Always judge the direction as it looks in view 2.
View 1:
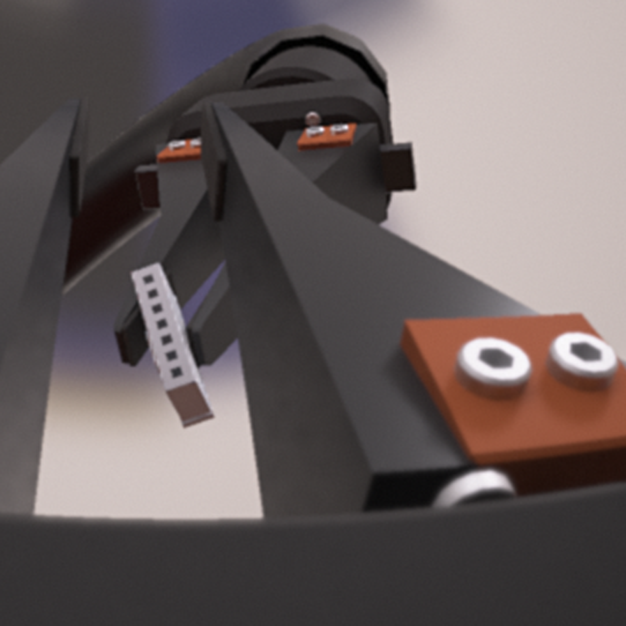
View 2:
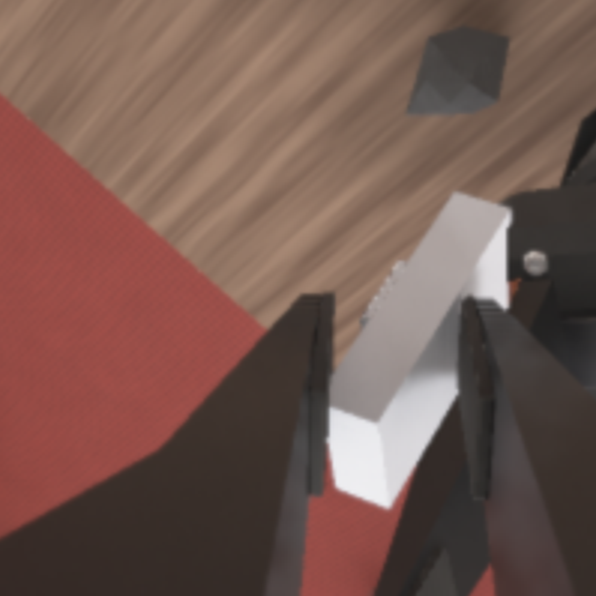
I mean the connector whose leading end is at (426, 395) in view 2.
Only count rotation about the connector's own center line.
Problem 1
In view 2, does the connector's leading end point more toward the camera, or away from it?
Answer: Away

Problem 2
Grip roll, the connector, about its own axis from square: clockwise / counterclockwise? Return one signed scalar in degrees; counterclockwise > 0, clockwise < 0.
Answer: -26
